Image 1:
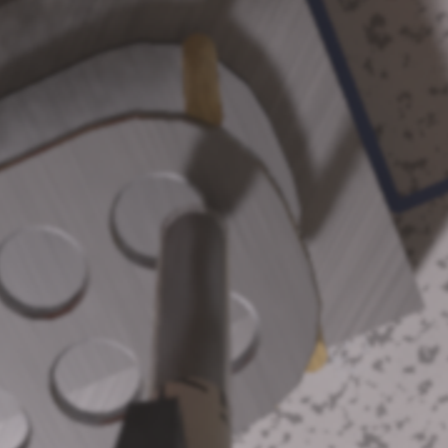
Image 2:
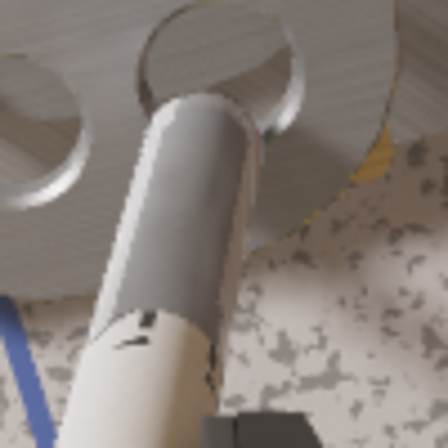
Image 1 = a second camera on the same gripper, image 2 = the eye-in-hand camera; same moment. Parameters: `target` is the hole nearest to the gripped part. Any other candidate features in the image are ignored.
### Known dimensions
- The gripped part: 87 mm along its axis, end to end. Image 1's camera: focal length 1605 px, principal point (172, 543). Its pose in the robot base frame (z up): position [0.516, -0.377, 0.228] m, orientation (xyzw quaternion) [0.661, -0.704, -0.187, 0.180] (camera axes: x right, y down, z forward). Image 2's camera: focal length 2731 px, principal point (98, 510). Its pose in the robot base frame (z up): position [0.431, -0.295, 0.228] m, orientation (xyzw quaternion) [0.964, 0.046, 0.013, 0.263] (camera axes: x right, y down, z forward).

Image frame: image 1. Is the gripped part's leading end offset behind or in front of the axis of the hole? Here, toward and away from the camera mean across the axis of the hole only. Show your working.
Image 1: tip at (194, 233), hole at (159, 222)
Image 2: tip at (204, 144), hole at (220, 78)
Let g be the gap along the axis, d the offset away from image 1's camera, and s the offset to the right in image 1
s ≈ 4.5 mm
In image 1 it looks 1.4 mm out along the axis: 0.32 g + 0.95 d - 0.03 s = 1.4
In image 2 it looks 4.9 mm out along the axis: 0.37 g - 0.23 d + 0.9 s = 4.9
Solving: g = 2.7 mm, d = 0.7 mm
=> behind
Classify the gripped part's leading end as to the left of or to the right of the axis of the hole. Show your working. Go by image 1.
Tip at (194, 233), hole at (159, 222)
Gap along the axis ≈ 2.9 mm
Pushed straight in, it lands at (194, 226)
Its miss has a component of 34.6 px to the right
Scale that way ≈ 7.75 px/mm
Offset = 34.6 / 7.75 = 4.5 mm
=> right
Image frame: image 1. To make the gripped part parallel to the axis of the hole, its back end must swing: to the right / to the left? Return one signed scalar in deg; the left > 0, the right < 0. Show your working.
Tip at (194, 233)
30 mm back along its center line: (190, 353)
If it were straight, that would be at (199, 324)
The difference has a component of 9.2 px to the left
At about 8.92 px/mm, that's 9.2 / 8.92 = 1.0 mm
Its back end leans asin(1.0 / 30) = 2° that way, so its tip points to the right
=> -2
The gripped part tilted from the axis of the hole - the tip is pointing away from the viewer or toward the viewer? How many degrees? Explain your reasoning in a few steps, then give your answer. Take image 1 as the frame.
If it were straight, the gripped part would be seen about 19° from end-on
It's seen about 26° from end-on
Its back end leans 26 - 19 = 7° away from the viewer, so its tip points toward the viewer
=> 7 deg toward
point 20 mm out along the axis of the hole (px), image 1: (159, 277)
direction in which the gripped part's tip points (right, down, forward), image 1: [0.03, -0.60, 0.80]
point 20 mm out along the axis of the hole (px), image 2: (231, 182)
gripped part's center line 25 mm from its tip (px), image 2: (175, 268)
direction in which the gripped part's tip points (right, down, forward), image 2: [0.11, -0.46, 0.88]
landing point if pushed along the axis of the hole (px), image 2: (203, 130)
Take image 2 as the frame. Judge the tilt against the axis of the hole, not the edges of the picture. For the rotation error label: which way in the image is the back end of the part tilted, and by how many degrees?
Left, 6°
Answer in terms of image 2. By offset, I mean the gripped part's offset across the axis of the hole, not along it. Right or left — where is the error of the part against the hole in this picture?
Left
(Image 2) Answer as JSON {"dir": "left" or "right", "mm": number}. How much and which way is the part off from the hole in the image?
{"dir": "left", "mm": 1.7}
